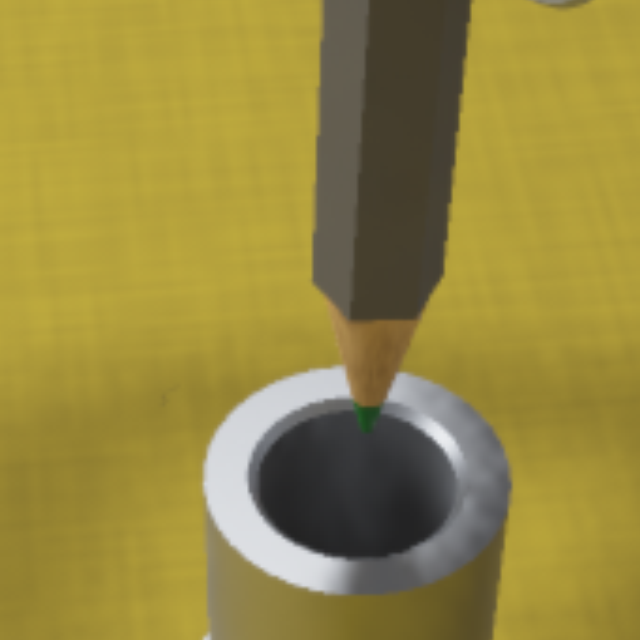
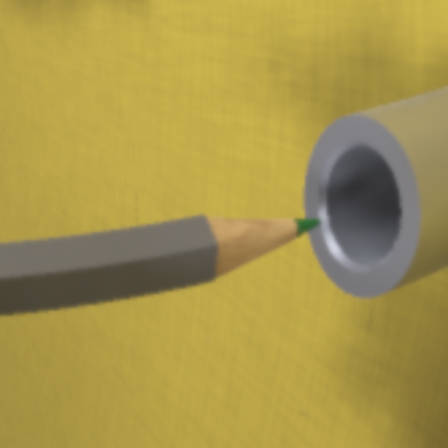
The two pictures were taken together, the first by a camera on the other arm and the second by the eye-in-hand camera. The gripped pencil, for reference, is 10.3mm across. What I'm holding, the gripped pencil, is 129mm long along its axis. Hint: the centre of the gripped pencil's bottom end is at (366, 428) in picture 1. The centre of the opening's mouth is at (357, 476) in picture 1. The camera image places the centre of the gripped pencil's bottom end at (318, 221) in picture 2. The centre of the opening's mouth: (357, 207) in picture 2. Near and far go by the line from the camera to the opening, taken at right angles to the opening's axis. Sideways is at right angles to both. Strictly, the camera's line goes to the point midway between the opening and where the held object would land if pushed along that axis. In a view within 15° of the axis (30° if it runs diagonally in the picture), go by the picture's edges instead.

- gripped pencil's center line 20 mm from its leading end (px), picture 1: (378, 258)
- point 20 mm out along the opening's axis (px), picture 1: (365, 307)
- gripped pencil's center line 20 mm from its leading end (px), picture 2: (185, 253)
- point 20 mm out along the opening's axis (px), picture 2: (234, 241)
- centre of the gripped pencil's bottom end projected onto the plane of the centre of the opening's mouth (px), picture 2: (355, 210)
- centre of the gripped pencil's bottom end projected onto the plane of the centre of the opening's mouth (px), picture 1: (364, 478)
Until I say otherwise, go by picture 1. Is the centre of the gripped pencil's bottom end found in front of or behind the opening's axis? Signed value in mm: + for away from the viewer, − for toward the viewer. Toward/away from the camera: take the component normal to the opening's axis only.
-0.3
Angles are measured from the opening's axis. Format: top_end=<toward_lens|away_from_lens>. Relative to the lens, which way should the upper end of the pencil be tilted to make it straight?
top_end=away_from_lens
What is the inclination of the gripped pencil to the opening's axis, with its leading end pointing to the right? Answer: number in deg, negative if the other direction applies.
-1
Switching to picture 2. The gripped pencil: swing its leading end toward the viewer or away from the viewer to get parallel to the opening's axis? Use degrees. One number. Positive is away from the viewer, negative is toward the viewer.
+2
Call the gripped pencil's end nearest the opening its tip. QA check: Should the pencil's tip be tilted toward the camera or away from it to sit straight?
The tip should be tilted 2° away from the camera.
